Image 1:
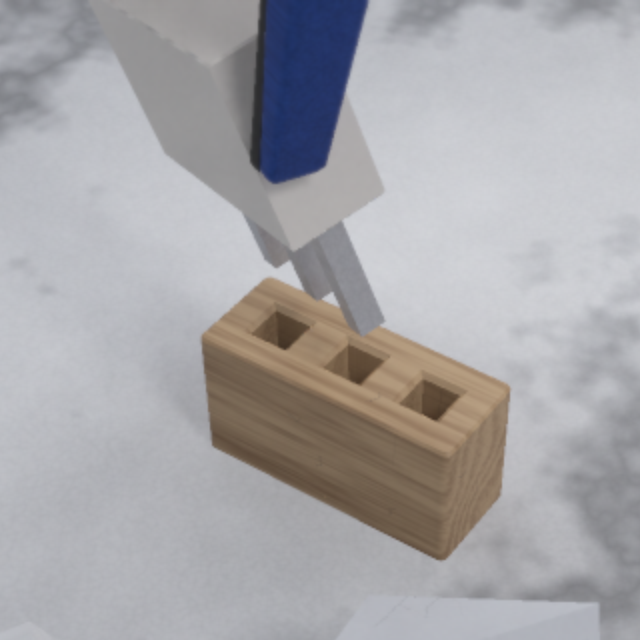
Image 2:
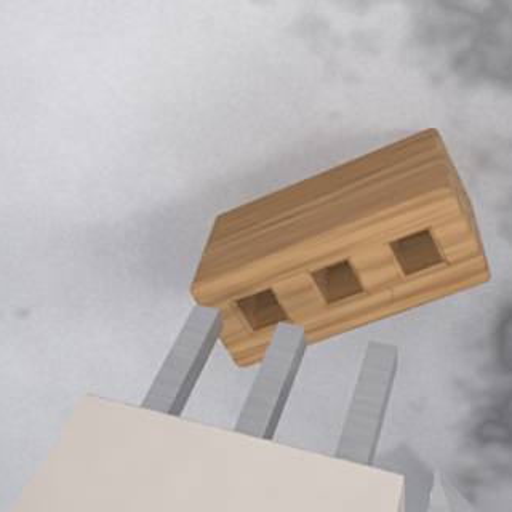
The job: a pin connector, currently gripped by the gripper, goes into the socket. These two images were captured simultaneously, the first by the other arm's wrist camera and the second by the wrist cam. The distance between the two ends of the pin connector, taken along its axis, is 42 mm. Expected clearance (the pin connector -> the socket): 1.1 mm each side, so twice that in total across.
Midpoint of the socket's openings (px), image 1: [353, 360]
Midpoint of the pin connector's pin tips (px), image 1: [322, 289]
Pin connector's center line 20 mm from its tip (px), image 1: [263, 160]
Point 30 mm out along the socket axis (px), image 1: [351, 171]
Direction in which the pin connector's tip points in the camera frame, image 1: [0.33, 0.66, 0.67]
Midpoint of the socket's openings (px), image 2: [336, 285]
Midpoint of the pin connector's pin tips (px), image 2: [293, 333]
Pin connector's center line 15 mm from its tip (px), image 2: [252, 436]
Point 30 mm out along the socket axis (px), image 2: [326, 454]
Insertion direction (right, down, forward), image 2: [0.08, -0.39, 0.92]
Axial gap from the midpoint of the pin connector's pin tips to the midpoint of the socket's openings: 8.9 mm
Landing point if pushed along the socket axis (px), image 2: [298, 293]
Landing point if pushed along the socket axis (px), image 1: [323, 340]
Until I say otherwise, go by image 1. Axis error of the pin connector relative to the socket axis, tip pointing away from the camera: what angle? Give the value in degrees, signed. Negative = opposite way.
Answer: -5
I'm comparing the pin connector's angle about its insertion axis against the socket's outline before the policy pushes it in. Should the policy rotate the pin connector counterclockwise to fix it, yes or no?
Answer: Yes.
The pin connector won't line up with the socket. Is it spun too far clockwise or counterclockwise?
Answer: It's spun 24° too far clockwise.
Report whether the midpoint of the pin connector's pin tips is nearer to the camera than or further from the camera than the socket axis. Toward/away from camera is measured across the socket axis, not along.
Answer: Further
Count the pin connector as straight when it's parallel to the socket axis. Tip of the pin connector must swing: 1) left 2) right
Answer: 1
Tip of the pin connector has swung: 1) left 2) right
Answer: 2
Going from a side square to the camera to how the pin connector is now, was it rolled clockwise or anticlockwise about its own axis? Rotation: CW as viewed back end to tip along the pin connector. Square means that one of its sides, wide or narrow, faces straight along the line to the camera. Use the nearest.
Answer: Anticlockwise
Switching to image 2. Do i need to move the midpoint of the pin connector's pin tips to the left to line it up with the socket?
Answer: No
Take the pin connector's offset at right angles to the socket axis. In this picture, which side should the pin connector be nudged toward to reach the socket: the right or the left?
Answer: It should be nudged toward the right.
